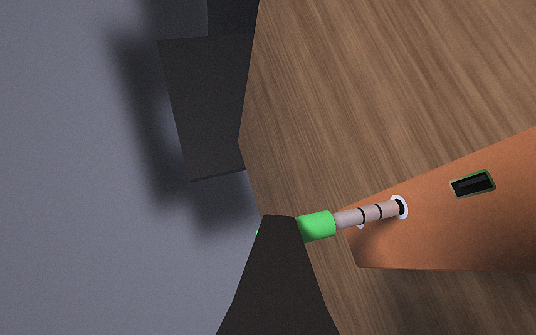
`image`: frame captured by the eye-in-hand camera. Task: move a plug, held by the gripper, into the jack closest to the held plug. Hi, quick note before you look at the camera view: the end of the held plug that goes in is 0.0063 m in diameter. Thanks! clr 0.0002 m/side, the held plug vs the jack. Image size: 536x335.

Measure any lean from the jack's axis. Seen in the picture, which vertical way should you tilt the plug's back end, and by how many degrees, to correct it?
Down, 4°
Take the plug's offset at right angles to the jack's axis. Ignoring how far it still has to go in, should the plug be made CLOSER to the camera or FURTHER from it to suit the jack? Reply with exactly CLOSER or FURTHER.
FURTHER
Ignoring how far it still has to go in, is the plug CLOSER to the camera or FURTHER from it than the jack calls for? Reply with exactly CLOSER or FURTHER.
CLOSER
